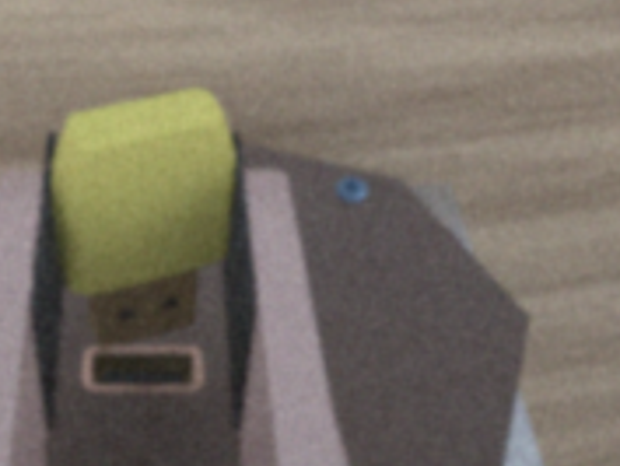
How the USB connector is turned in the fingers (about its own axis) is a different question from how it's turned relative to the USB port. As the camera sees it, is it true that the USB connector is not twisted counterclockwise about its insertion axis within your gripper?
No

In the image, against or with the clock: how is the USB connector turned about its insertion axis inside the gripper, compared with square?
against the clock

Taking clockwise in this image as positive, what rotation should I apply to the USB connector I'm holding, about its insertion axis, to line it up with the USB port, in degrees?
+20°

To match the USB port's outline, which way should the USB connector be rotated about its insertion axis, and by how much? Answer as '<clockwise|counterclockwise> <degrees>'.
clockwise 20

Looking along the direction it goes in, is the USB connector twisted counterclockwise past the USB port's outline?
Yes.
